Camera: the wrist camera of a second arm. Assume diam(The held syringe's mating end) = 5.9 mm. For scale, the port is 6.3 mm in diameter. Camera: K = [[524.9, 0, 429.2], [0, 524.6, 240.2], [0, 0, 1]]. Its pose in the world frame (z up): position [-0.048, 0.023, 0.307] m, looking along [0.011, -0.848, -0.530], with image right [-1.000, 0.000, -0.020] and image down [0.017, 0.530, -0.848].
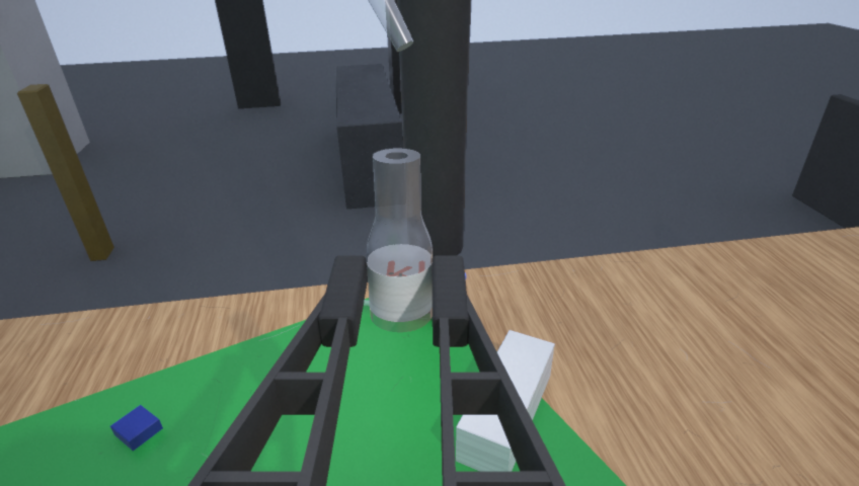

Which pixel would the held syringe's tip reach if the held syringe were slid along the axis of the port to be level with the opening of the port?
[407, 157]

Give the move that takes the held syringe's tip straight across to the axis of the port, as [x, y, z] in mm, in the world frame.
[3.0, -1.8, -0.1]

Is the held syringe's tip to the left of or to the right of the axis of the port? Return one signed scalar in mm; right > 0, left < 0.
+2.9

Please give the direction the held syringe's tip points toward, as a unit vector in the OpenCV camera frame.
[0.47, 0.88, 0.09]

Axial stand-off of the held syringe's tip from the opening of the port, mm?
28.6 mm

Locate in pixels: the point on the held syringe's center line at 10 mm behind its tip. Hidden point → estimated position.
[385, 9]

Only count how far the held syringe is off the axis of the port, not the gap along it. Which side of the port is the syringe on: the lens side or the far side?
the lens side

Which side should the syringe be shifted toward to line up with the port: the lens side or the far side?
the far side

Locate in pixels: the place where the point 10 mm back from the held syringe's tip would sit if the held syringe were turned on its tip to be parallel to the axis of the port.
[404, 1]

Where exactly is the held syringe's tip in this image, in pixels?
[405, 46]

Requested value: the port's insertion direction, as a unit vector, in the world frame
[0.02, 0.08, -1.00]

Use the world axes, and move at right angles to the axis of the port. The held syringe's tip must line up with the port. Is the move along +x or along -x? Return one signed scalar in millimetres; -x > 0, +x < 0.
-3.0

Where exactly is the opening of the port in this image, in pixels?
[396, 155]

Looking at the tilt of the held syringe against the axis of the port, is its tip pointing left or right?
right

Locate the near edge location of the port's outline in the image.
[396, 159]

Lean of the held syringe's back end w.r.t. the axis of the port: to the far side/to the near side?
far side

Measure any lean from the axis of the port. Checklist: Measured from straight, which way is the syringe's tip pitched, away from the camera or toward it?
The tip is pitched 23° toward the camera.

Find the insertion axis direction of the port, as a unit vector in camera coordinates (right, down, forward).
[0.00, 0.89, 0.46]

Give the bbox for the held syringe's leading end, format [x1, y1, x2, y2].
[396, 41, 413, 51]
